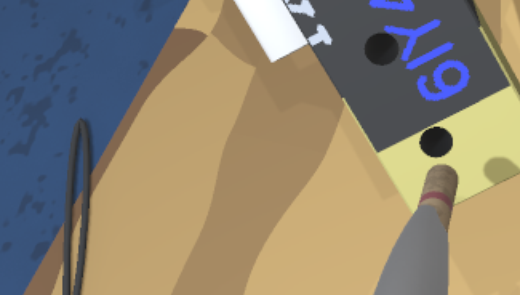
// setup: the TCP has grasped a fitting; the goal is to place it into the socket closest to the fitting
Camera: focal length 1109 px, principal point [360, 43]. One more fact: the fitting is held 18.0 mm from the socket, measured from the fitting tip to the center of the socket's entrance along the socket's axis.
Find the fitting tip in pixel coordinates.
[442, 178]
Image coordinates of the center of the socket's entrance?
[436, 142]
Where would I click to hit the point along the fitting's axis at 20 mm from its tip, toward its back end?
[427, 241]
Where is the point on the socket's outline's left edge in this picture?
[419, 144]
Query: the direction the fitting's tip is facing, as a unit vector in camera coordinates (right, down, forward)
[0.18, -0.34, 0.93]
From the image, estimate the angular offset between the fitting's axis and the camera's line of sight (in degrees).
27
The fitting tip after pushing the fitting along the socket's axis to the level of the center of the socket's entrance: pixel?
[435, 131]
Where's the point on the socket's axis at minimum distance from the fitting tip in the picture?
[443, 189]
